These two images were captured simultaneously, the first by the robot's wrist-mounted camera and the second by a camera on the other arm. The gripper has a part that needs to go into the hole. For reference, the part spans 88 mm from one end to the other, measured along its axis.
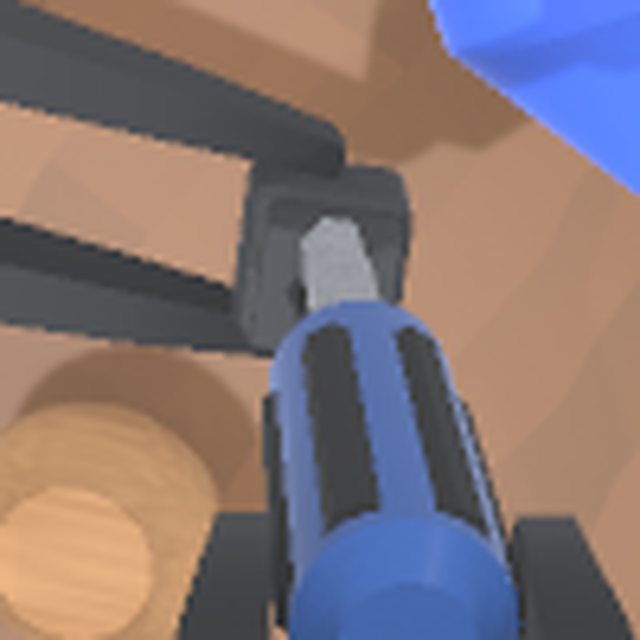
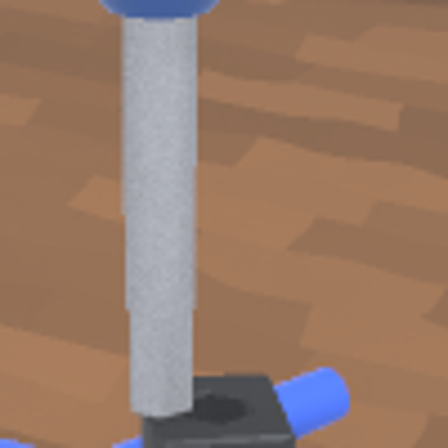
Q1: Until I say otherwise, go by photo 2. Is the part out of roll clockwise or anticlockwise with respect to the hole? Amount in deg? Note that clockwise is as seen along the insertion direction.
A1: clockwise, 3 deg
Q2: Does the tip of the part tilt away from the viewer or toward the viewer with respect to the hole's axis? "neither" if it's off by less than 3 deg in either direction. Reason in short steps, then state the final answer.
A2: Tip at (160, 406)
30 mm back along its center line: (159, 89)
If it were straight, that would be at (160, 92)
The difference has a component of 2.5 px away from the viewer
At about 3.3 px/mm, that's 2.5 / 3.3 = 0.8 mm
Its back end leans asin(0.8 / 30) = 2° that way, so its tip points toward the viewer
Answer: neither
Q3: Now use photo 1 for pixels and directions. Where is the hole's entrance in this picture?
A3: (325, 296)
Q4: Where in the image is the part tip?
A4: (333, 246)
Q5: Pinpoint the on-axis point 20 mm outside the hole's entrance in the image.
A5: (330, 362)
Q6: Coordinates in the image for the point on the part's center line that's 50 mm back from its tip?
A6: (367, 429)
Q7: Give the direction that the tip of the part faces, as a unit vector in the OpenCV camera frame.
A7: [-0.03, -0.29, 0.96]
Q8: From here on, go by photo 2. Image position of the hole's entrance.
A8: (215, 405)
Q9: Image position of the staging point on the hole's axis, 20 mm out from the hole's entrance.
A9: (218, 202)
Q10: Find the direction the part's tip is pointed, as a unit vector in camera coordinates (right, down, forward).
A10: [0.00, 0.92, 0.40]
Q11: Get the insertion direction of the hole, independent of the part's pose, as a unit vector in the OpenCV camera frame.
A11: [0.00, 0.91, 0.42]
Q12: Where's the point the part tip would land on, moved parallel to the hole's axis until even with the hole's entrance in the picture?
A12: (160, 408)
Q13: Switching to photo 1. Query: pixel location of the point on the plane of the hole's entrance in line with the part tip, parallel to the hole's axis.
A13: (333, 245)
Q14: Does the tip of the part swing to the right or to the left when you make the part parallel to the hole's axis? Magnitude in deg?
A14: right, 1 deg
